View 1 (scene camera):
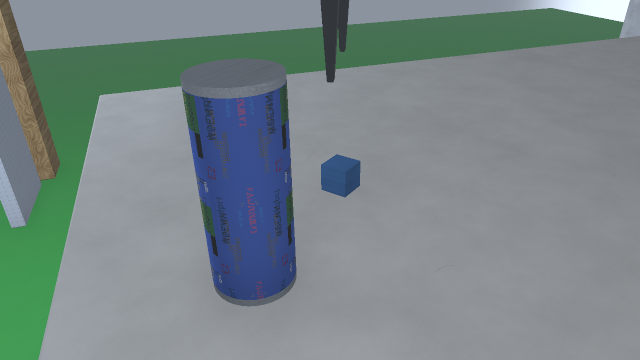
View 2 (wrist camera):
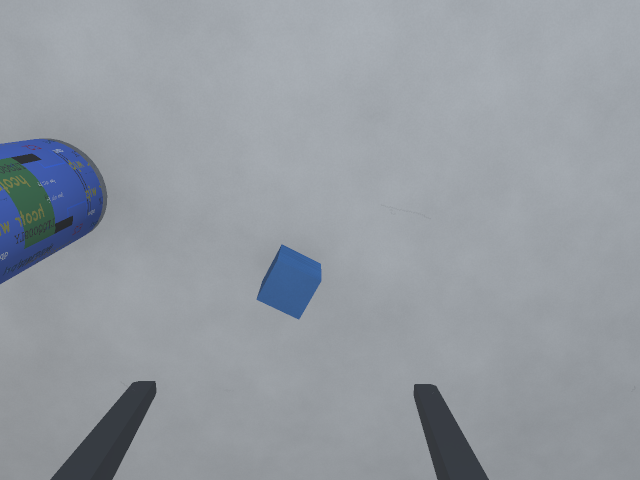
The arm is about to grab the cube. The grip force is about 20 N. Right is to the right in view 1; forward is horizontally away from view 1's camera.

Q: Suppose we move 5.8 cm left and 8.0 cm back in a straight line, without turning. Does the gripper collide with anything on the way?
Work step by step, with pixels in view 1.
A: Path of the gripper's tip: (337, 64) to (246, 100)
Height above the table: 10.5 cm to 10.5 cm
After 6.0 cm, a finger hits the can at (260, 59).
Answer: Yes.
